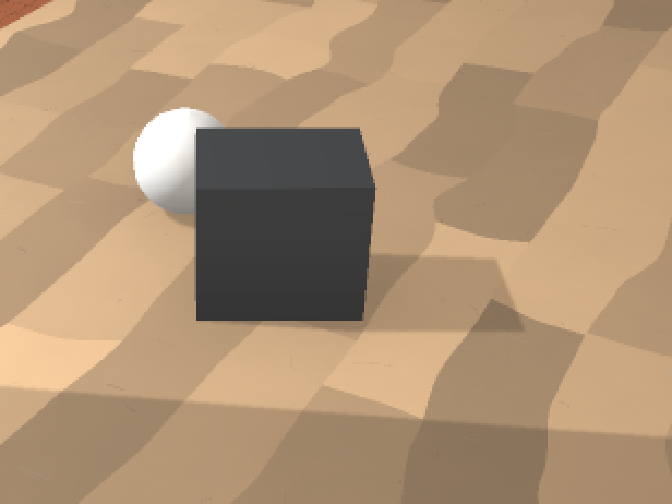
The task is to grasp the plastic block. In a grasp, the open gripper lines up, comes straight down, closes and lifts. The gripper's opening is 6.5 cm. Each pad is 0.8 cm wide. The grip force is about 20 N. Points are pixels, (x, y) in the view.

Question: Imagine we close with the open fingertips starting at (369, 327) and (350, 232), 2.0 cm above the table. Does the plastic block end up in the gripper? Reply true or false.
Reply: false
